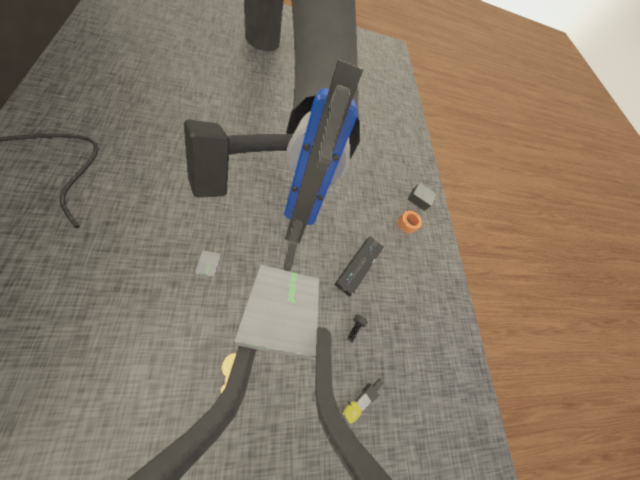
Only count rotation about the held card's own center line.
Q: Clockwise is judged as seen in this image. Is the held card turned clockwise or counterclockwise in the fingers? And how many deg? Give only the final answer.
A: Clockwise, 17°

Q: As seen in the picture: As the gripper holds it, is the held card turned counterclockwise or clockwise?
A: Clockwise
